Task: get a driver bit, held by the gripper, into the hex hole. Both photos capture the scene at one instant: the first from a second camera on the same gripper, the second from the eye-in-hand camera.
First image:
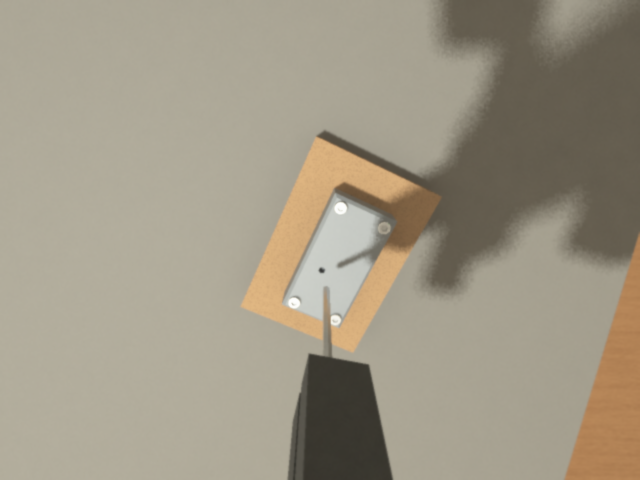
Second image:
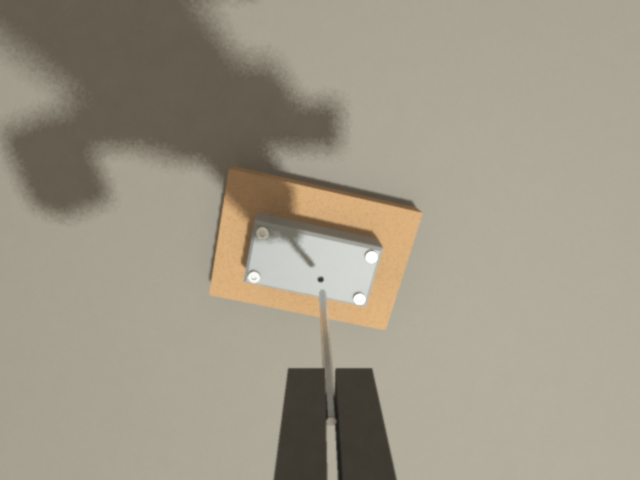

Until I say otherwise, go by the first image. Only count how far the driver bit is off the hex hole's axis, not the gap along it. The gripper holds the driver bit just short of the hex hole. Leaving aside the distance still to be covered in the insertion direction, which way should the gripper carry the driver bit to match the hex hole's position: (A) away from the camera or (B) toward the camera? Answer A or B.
B
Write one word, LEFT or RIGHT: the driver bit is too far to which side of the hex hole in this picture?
RIGHT
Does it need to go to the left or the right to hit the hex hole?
left
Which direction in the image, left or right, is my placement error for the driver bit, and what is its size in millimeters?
Right, 2.0 mm
